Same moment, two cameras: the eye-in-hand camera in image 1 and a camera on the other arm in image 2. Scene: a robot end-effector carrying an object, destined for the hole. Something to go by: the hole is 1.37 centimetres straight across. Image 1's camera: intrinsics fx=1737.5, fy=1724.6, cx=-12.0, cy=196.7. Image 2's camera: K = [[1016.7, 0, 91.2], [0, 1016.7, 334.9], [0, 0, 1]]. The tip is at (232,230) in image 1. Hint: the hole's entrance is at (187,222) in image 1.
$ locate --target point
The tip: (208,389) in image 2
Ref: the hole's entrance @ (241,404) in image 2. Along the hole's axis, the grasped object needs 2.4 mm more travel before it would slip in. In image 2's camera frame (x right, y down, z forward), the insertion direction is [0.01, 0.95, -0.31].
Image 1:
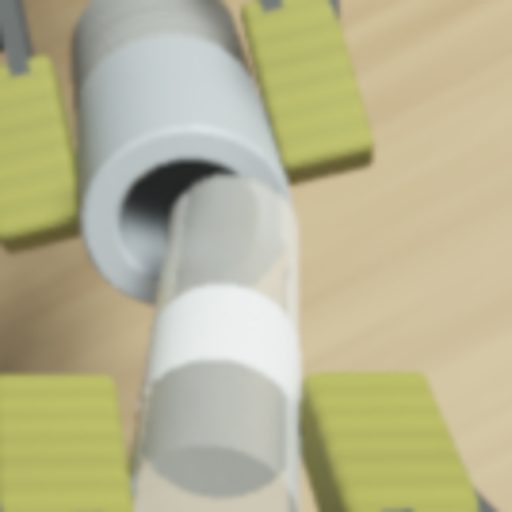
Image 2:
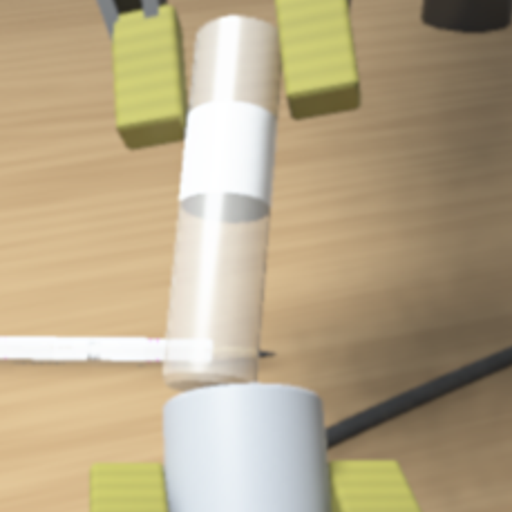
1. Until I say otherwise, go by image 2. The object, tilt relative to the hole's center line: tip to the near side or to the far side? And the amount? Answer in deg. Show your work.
Tip at (208,389)
50 mm back along its center line: (239,49)
If it were straight, that would be at (194,66)
The difference has a component of 16.6 px to the near side
At about 3.86 px/mm, that's 16.6 / 3.86 = 4.3 mm
Its rear end leans asin(4.3 / 50) = 5° that way, so its tip points to the far side
Answer: far side, 5°
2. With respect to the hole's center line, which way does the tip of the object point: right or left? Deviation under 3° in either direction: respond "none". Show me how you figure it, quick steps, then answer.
Tip at (208,389)
50 mm back along its center line: (239,49)
If it were straight, that would be at (194,66)
The difference has a component of 45.7 px right
At about 6.86 px/mm, that's 45.7 / 6.86 = 6.7 mm
Its rear end leans asin(6.7 / 50) = 8° that way, so its tip points left
Answer: left
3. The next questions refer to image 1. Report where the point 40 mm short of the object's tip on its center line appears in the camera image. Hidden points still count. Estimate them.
(216,438)
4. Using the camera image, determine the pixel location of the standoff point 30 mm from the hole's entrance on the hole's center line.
(217,386)
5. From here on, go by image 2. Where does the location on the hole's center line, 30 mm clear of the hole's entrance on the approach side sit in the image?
(230,199)
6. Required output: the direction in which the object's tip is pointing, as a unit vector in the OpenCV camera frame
[-0.11, 0.97, -0.21]
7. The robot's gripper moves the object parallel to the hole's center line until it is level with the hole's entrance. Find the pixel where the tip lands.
(209,406)
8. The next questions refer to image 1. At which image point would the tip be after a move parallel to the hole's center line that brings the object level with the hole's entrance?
(230,219)
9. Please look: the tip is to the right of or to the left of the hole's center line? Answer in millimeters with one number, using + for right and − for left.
4.3
